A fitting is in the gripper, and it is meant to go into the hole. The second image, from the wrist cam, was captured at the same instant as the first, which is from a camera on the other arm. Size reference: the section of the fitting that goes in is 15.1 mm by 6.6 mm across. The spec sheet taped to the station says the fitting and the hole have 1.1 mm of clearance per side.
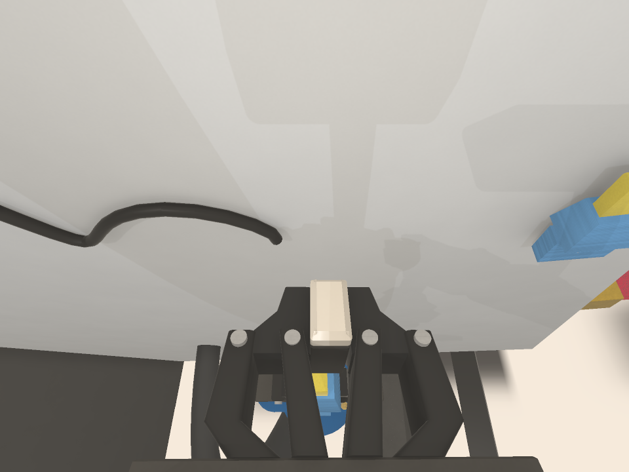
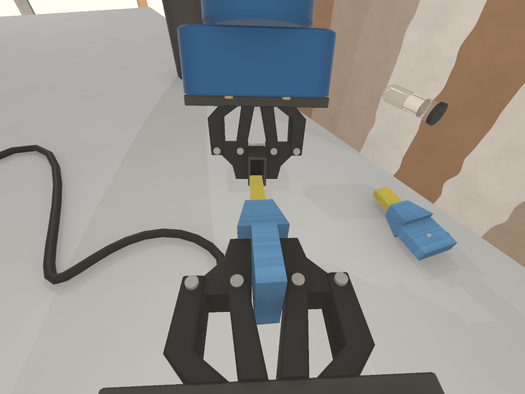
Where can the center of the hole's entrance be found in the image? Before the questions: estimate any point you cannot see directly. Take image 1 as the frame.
(325, 345)
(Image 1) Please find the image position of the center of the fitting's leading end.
(319, 372)
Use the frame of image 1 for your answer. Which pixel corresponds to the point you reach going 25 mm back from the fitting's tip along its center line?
(320, 379)
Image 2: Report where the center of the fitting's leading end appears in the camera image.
(255, 185)
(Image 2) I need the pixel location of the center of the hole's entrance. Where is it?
(257, 172)
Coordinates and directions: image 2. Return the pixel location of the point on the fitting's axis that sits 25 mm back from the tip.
(259, 218)
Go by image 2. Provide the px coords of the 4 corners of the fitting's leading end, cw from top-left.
(249, 175), (261, 175), (260, 195), (249, 195)
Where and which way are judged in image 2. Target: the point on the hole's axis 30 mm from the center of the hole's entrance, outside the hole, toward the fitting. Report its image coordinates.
(258, 195)
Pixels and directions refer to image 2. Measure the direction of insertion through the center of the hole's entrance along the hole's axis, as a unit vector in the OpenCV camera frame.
[-0.05, -0.50, 0.86]
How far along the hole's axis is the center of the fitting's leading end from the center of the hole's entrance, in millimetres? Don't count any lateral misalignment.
23.4 mm
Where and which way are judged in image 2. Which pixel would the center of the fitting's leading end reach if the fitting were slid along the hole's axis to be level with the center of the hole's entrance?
(254, 168)
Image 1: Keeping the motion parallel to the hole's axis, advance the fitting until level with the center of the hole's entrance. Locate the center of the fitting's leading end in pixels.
(321, 351)
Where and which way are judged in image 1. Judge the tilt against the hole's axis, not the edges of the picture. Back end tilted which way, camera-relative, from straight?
Away from the camera.
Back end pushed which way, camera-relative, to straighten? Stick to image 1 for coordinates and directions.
Toward the camera.
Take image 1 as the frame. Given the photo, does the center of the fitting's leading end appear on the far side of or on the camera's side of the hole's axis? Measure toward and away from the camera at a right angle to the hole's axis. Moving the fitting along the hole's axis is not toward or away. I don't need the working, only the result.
camera's side
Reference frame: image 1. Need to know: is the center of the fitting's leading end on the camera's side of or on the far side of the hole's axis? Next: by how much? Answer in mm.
2.5 mm to the camera's side
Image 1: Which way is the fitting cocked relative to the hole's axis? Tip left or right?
left
